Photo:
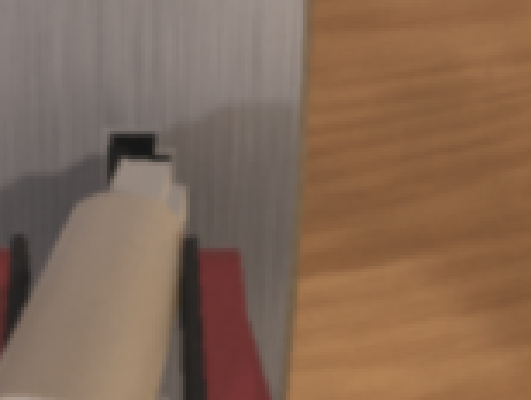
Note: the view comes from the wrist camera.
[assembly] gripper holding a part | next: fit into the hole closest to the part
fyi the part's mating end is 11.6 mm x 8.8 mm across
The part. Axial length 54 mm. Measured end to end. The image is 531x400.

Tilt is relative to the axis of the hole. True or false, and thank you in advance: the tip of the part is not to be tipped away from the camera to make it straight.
False

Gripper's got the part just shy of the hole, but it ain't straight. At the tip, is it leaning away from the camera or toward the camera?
Toward

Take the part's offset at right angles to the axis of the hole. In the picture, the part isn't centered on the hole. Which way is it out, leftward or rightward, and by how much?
Rightward, 1.7 mm

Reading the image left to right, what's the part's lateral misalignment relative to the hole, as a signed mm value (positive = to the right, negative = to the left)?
+1.7 mm

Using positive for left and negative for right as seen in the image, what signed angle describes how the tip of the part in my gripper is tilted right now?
-12°
